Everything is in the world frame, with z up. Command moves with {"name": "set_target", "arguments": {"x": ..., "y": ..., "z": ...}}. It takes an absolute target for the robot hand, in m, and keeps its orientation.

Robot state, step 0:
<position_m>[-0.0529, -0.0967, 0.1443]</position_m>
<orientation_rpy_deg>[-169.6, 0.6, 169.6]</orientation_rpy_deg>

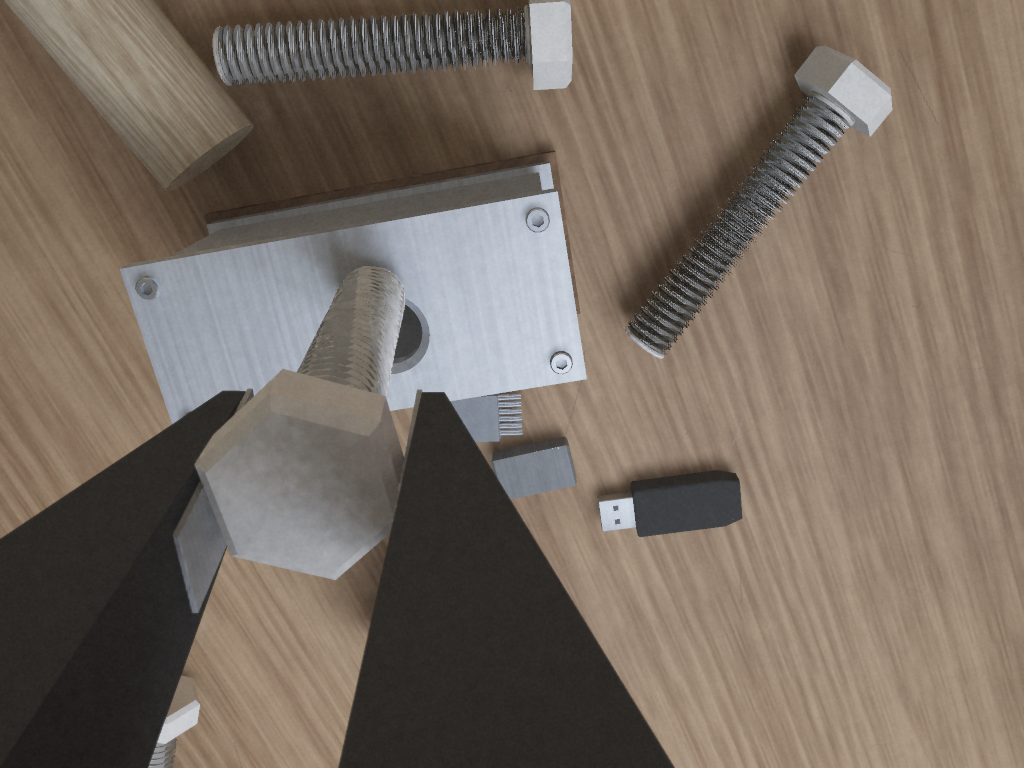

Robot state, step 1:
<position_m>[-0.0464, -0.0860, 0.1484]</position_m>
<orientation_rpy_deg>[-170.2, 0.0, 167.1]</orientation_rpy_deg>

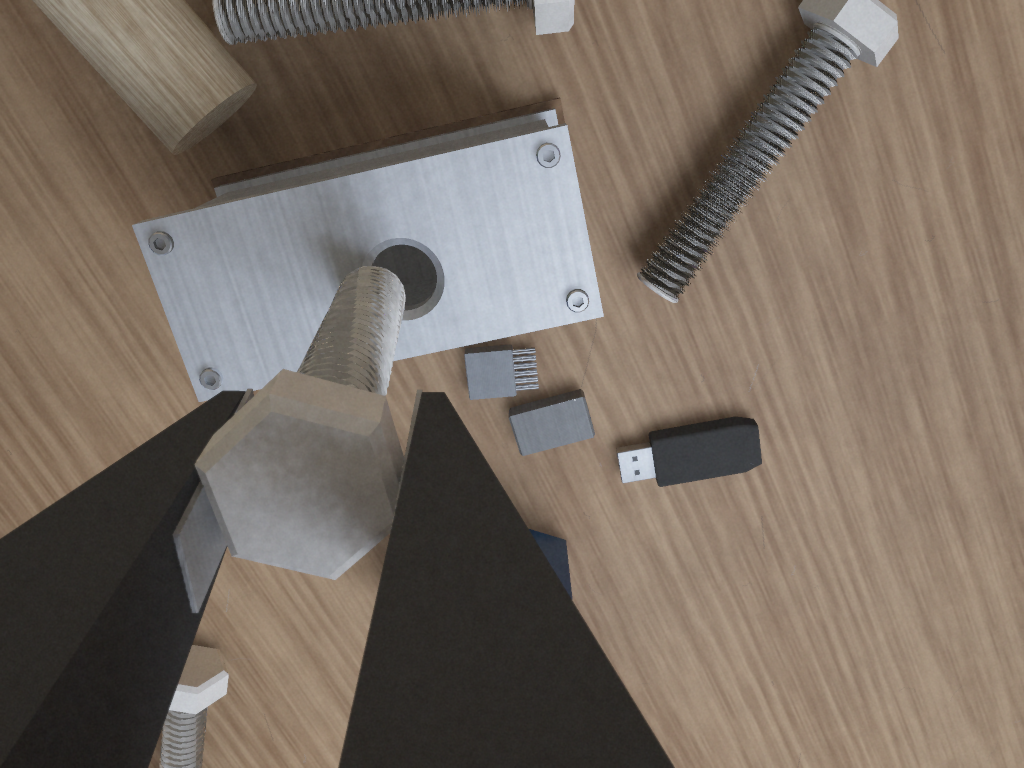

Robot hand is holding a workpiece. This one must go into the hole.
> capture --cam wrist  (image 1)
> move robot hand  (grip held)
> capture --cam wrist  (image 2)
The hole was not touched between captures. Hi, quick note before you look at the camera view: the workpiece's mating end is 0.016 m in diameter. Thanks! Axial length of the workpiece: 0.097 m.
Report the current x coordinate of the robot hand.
-0.0464 m
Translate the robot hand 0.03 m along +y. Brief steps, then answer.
Now at [-0.0464, -0.0860, 0.1484]
Move by [0.0000, 0.0300, 0.0000]
x: -0.0464 + 0.0000 = -0.0464
y: -0.0860 + 0.0300 = -0.0560
z: 0.1484 + 0.0000 = 0.1484
=> {"name": "set_target", "arguments": {"x": -0.0464, "y": -0.0560, "z": 0.1484}}
